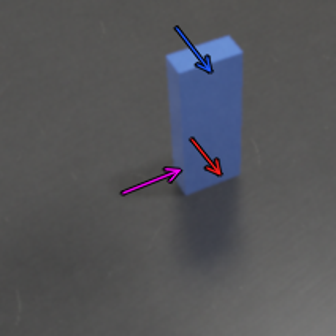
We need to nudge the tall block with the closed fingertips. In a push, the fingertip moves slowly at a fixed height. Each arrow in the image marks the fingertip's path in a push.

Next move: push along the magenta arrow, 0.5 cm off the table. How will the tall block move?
It slides, and turns clockwise by about 10° (seen from above).
